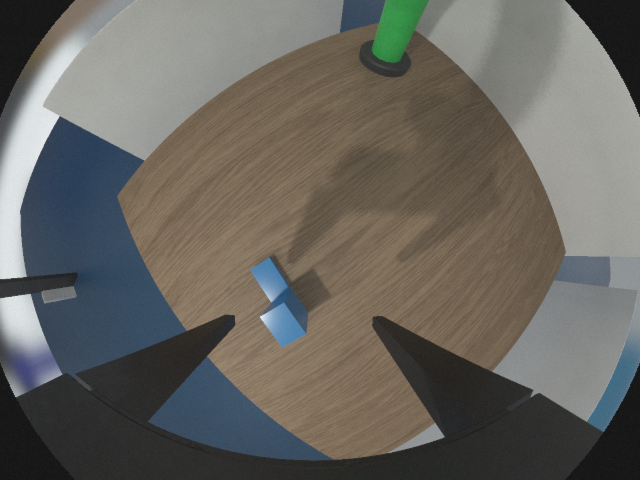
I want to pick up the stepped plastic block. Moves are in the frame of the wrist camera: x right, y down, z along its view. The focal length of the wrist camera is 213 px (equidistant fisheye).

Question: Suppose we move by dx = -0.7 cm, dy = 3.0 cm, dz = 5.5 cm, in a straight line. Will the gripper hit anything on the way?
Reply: No

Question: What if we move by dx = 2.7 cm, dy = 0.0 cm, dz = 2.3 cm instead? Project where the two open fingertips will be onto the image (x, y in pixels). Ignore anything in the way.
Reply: [274, 312] and [395, 309]

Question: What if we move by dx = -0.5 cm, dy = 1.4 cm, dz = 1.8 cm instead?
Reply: [238, 327] and [361, 329]

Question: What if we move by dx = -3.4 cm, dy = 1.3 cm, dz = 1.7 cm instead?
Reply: [209, 322] and [327, 329]

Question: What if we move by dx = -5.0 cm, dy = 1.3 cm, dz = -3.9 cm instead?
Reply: [160, 343] and [304, 364]

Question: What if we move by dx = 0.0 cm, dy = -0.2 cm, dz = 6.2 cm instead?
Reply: [256, 297] and [358, 297]

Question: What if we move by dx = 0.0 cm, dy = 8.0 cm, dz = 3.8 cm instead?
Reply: [257, 374] and [358, 375]

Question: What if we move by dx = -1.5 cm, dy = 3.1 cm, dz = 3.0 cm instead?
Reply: [235, 337] and [347, 340]

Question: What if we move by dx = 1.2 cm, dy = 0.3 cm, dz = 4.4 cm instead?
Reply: [263, 308] and [373, 307]
